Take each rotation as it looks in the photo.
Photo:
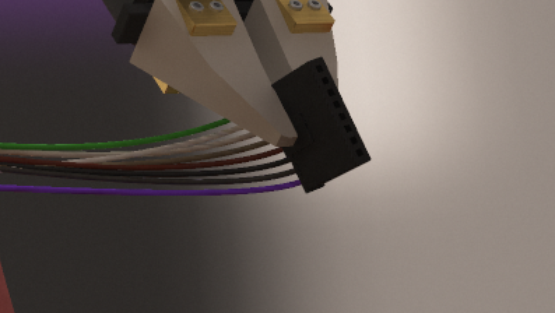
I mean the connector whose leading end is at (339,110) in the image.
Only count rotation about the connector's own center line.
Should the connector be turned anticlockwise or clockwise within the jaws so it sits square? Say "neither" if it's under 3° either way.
clockwise
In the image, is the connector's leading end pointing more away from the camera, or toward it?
toward
